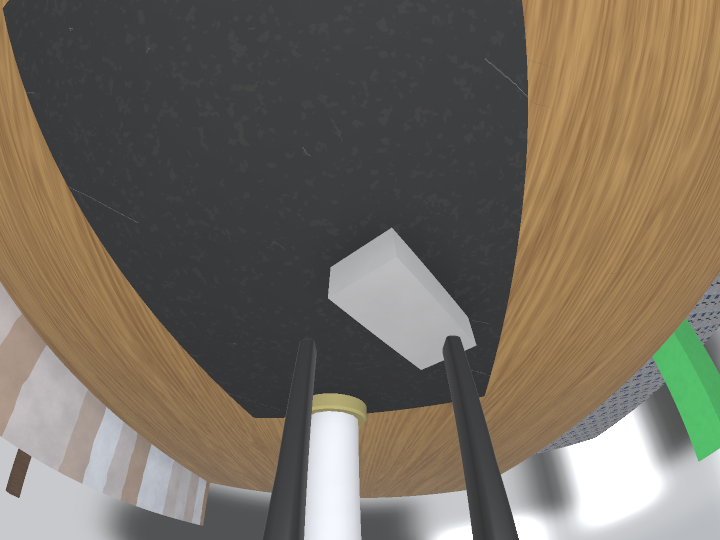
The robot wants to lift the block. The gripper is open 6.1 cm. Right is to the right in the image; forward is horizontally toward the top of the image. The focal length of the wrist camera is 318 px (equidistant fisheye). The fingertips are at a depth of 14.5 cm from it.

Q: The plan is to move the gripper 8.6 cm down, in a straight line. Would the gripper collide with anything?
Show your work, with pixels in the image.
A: Path of the gripper's tip: (380, 345) to (373, 238)
Height above the table: 9.7 cm to 1.1 cm
Nothing is in the way.
Answer: No
